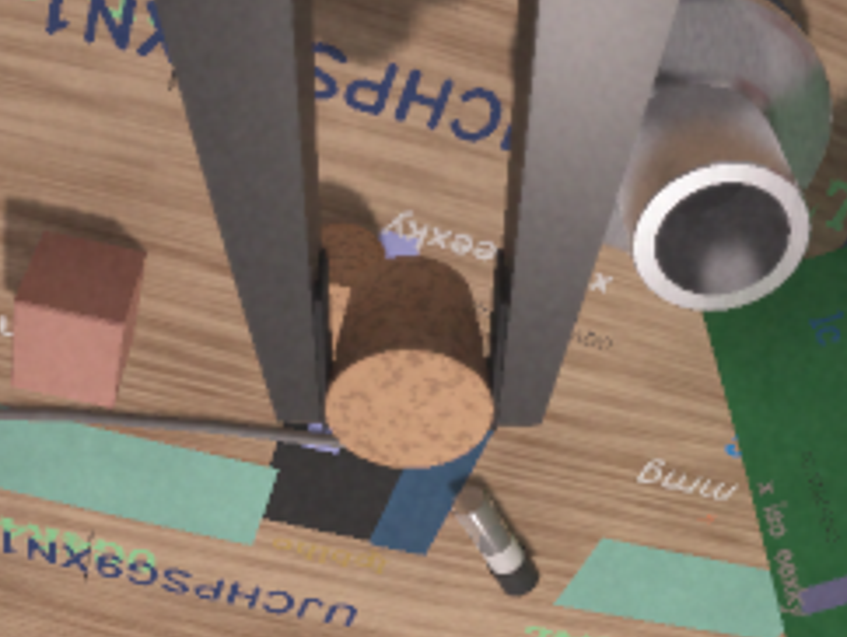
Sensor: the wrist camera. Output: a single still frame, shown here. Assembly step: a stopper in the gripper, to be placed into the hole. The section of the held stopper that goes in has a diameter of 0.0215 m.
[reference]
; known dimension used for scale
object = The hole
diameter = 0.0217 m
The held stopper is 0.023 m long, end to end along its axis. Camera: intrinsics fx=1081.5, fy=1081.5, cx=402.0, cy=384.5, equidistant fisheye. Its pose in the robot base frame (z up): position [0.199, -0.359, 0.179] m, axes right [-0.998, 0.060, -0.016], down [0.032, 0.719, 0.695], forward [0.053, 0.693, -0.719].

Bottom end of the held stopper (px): (410, 304)
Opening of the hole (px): (722, 240)
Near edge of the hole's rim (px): (719, 182)
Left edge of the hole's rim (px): (654, 251)
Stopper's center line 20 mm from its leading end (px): (409, 397)
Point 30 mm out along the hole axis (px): (768, 376)
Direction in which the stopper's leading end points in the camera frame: [0.02, -0.69, 0.72]
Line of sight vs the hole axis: 39°

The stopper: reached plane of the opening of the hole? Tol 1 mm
No
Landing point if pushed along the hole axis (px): (411, 284)

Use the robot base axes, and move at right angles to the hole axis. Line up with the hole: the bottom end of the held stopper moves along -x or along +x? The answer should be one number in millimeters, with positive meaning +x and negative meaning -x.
-48.1

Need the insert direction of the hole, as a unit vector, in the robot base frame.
[0.00, 0.00, -1.00]

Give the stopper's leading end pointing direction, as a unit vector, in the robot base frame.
[0.00, 0.00, -1.00]

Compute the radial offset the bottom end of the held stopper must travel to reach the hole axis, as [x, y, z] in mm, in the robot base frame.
[-48.1, -6.8, 0.0]

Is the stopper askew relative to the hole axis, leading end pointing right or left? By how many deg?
0°

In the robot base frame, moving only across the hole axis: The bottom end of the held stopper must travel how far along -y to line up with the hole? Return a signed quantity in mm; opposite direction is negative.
6.8

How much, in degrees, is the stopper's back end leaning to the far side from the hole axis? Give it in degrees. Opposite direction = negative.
0
